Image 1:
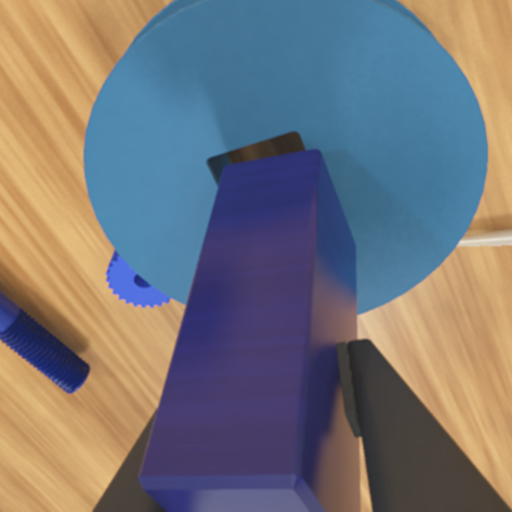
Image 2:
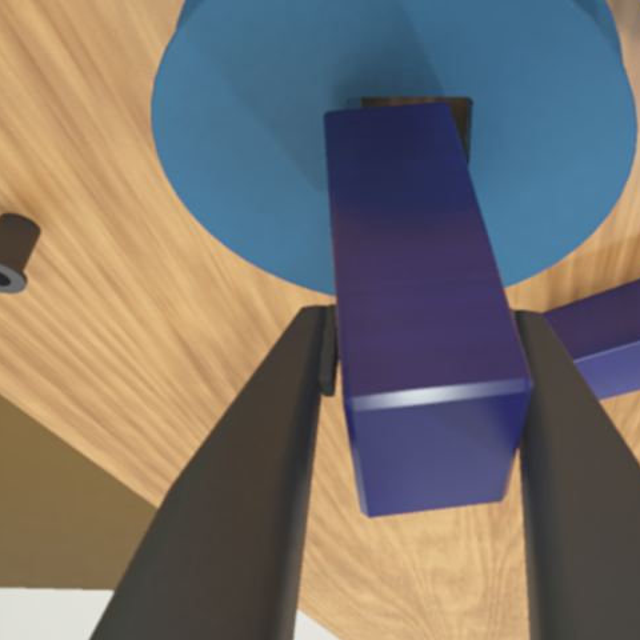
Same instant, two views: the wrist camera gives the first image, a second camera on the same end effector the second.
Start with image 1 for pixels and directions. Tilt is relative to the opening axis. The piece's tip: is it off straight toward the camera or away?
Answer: Toward, by 10°.
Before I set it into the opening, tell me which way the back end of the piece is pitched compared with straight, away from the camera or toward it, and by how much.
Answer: Away from the camera by 10°
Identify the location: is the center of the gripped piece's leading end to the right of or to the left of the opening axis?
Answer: right
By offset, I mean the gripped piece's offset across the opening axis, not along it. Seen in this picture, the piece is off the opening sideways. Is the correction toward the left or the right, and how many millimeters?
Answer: Toward the left, 4.5 mm
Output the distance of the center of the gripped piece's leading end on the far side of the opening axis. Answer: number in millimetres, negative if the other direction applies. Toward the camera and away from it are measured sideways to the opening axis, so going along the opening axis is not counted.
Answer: -1.1
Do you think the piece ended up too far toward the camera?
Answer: Yes
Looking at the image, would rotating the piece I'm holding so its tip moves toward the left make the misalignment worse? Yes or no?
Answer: No
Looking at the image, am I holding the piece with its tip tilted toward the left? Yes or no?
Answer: No
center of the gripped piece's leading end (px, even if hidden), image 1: (292, 205)
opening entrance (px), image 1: (274, 199)
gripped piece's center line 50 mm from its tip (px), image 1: (269, 416)
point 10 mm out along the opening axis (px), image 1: (274, 224)
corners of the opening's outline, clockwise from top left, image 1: (204, 159), (298, 129), (340, 237), (254, 261)
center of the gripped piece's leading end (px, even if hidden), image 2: (389, 176)
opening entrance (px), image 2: (411, 164)
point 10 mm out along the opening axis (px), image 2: (410, 198)
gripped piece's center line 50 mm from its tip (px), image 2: (421, 368)
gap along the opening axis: 3.9 mm
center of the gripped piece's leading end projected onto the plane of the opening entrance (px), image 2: (390, 162)
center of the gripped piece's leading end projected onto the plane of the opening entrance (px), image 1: (292, 195)
